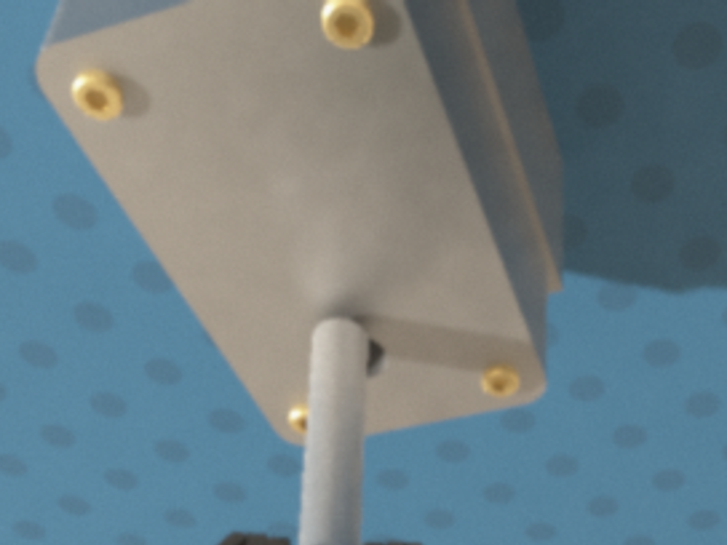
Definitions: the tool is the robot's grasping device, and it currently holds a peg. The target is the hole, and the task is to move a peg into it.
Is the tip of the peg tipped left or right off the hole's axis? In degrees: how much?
left, 4 deg
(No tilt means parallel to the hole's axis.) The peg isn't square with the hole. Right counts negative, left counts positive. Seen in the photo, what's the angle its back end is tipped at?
-4°
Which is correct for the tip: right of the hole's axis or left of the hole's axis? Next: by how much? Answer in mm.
left, 2 mm
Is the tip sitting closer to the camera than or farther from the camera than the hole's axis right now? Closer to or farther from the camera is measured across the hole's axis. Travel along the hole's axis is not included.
closer
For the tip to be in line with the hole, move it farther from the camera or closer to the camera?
farther
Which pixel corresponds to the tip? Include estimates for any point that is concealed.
(340, 336)
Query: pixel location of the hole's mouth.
(358, 357)
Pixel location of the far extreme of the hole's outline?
(355, 378)
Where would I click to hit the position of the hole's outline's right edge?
(387, 362)
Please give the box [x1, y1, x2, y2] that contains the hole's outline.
[328, 335, 388, 378]
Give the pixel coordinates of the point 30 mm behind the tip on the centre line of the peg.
(330, 532)
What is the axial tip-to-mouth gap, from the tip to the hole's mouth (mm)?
1 mm
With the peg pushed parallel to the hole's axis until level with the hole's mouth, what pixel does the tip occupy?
(341, 329)
